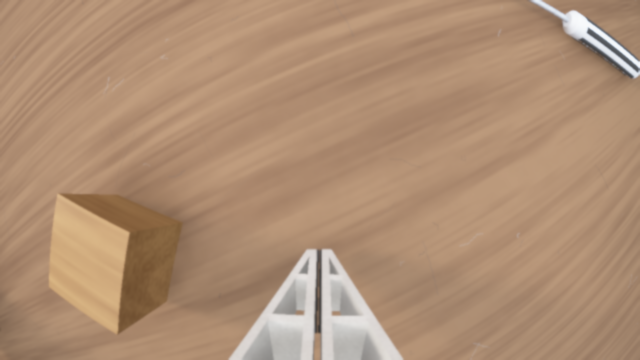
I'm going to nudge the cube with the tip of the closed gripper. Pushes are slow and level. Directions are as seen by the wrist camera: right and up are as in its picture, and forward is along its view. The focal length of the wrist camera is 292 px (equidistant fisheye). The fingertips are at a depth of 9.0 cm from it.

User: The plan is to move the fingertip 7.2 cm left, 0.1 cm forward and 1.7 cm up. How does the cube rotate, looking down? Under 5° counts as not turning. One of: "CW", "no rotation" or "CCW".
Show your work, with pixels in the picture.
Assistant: The push goes from [319, 258] to [123, 200].
In the picture, it goes mostly left.
The center of mass is at [113, 255]. Projected to the push's height, it's at [125, 251].
The push's line passes above the center of mass.
Pushing left, above the center of mass, turns it counterclockwise.
Answer: CCW
